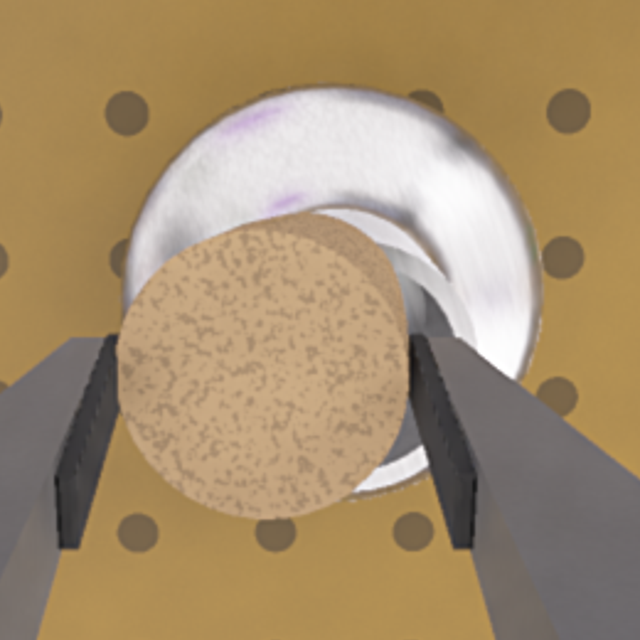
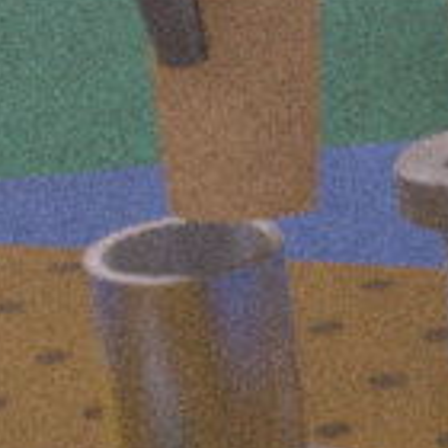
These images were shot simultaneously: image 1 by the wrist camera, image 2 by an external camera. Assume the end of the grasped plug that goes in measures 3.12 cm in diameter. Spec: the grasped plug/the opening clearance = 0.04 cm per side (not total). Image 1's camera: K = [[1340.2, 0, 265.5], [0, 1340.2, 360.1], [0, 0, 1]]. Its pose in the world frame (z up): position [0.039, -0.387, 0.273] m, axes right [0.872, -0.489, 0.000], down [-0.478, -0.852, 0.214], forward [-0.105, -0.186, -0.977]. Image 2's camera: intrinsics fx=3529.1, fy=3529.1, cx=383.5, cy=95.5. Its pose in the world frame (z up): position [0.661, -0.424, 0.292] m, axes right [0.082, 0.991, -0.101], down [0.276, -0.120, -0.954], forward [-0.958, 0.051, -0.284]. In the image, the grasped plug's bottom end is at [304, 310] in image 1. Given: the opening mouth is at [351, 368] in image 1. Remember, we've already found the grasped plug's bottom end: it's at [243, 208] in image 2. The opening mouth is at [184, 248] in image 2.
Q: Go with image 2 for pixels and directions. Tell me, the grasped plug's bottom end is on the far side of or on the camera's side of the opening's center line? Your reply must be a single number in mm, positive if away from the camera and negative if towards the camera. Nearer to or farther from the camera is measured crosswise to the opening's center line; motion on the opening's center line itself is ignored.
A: +1.4
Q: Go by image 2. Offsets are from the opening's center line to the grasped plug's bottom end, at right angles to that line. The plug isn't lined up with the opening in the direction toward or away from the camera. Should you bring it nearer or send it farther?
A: Nearer
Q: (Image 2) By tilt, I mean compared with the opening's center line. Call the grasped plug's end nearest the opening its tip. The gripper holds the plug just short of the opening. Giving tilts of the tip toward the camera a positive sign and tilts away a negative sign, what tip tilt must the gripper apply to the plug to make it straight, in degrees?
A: -7.4°
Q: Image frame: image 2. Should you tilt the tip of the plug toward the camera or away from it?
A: away
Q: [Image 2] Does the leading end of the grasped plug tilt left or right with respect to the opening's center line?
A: left
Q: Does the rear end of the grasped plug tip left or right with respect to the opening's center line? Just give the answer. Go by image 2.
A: right
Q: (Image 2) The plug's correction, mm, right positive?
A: -12.0 mm
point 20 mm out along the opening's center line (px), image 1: [360, 400]
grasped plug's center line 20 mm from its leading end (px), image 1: [286, 338]
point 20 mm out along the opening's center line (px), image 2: [171, 147]
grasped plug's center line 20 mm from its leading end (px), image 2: [238, 103]
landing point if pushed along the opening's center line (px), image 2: [246, 238]
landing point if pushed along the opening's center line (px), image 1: [303, 303]
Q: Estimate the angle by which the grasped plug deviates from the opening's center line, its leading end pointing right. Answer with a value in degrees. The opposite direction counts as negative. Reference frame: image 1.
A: +8.4
